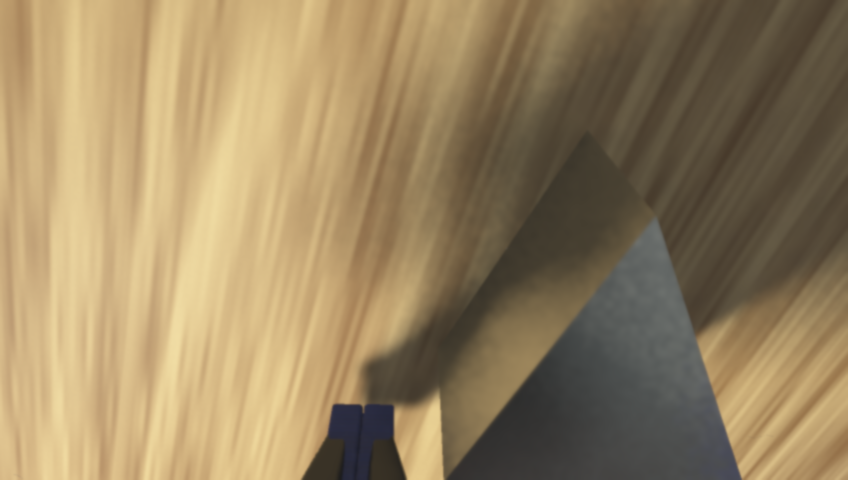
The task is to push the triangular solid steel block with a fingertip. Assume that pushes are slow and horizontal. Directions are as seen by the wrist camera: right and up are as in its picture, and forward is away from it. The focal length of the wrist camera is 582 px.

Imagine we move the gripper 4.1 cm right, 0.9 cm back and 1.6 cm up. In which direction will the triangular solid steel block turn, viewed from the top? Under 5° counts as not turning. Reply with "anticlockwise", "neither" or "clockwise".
neither

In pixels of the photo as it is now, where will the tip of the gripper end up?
(549, 362)
